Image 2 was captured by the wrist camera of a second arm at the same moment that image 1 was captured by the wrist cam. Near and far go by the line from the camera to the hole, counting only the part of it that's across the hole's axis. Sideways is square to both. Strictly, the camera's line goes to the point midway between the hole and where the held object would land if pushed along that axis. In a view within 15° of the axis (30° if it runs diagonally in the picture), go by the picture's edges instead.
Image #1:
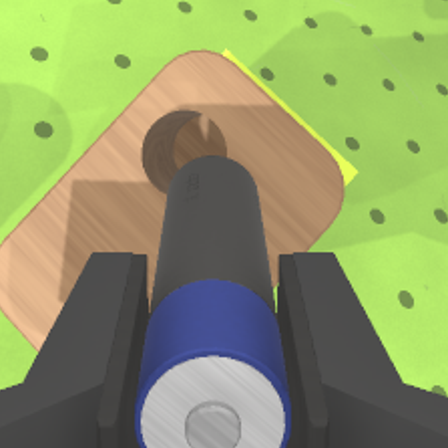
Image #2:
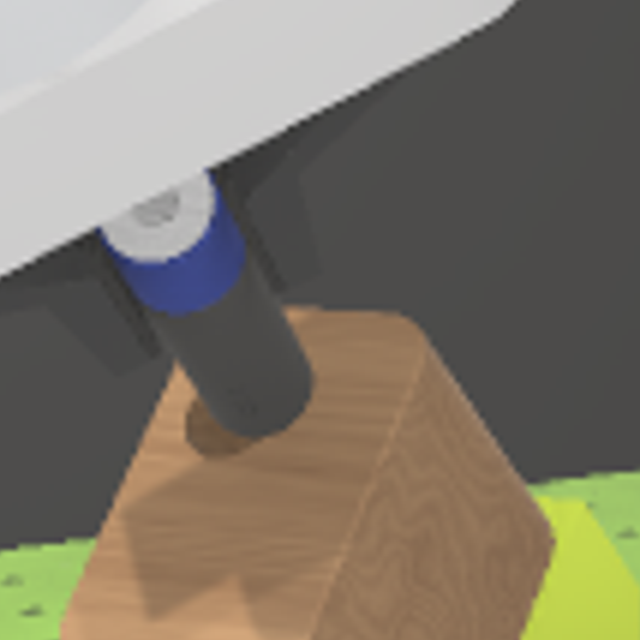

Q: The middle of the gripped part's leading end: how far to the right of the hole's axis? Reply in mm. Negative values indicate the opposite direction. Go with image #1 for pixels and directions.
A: +6
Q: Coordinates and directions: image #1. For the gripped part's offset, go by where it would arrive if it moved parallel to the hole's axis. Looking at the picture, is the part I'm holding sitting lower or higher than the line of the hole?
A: lower
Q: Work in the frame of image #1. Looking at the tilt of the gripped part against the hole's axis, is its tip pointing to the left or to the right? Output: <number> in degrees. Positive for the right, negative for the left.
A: -7
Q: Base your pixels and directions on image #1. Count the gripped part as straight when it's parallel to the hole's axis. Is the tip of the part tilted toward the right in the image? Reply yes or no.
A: no
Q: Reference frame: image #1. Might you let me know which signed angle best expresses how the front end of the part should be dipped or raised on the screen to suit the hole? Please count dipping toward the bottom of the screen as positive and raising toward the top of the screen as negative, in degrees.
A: +18°
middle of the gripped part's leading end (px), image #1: (212, 198)
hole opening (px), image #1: (184, 154)
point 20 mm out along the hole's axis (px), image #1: (161, 157)
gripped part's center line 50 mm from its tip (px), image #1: (212, 423)
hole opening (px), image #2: (233, 411)
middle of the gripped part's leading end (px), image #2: (259, 387)
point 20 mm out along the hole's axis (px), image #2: (161, 322)
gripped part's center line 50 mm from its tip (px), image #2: (156, 206)
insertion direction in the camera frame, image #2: [0.46, 0.47, 0.75]
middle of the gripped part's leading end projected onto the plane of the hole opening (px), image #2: (285, 420)
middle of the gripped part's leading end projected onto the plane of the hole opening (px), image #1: (218, 194)
